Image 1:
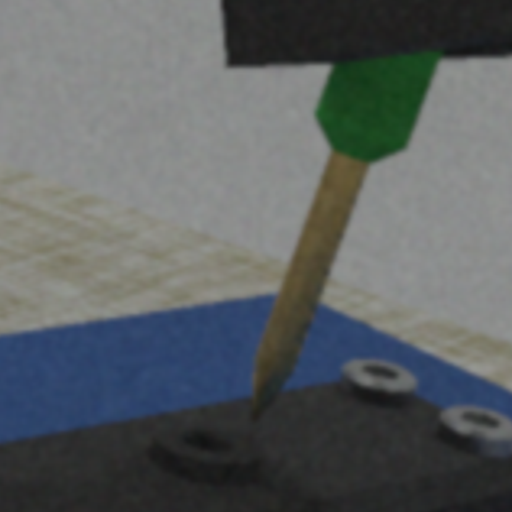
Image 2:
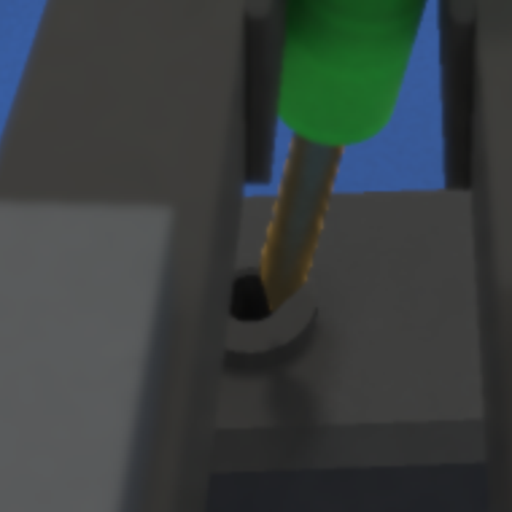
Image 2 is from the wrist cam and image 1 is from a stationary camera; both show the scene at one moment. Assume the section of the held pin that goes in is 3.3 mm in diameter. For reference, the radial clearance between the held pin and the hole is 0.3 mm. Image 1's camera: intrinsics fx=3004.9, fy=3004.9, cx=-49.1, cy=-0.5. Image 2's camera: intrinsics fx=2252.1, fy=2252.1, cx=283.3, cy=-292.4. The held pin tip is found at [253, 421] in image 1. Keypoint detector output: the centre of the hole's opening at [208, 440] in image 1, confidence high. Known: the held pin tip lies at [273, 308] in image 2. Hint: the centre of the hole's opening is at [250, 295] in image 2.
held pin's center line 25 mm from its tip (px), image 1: [361, 128]
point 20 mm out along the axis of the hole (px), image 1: [252, 202]
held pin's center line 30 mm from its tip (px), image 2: [346, 37]
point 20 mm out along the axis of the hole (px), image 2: [243, 105]
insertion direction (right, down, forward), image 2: [0.01, 0.76, 0.65]
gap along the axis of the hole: 2.6 mm
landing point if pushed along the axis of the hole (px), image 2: [274, 330]
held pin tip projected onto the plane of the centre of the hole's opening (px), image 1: [247, 452]
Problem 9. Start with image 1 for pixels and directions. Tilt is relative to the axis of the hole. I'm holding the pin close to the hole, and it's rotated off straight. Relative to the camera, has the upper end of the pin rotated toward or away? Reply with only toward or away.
away
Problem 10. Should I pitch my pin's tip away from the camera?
Yes.
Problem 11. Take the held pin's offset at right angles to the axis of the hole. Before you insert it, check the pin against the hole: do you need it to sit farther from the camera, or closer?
Farther
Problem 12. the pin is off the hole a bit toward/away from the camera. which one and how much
toward, 0.7 mm
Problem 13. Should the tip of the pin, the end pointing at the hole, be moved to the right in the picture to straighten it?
Yes
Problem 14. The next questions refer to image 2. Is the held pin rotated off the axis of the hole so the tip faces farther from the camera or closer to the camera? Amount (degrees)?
farther, 4.8 deg
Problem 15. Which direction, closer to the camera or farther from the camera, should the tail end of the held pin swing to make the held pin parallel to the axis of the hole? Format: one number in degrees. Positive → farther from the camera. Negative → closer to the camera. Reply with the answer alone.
4.8
